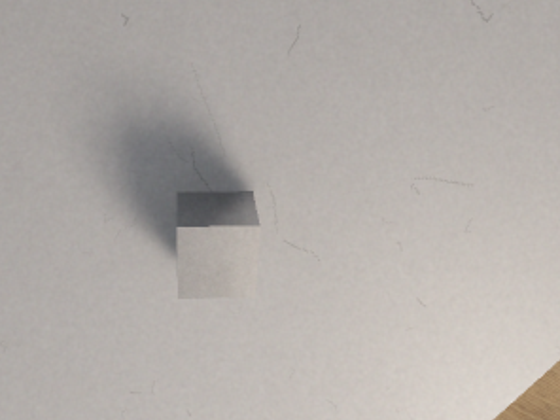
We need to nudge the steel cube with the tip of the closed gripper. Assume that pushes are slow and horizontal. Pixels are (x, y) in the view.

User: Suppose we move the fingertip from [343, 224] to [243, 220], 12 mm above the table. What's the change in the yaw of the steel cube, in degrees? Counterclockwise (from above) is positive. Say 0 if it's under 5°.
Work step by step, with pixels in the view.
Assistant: In the view, it goes mostly left.
The center of mass is at [215, 244].
The push's line passes above the center of mass.
Pushing left, above the center of mass, turns it counterclockwise.
Answer: 23
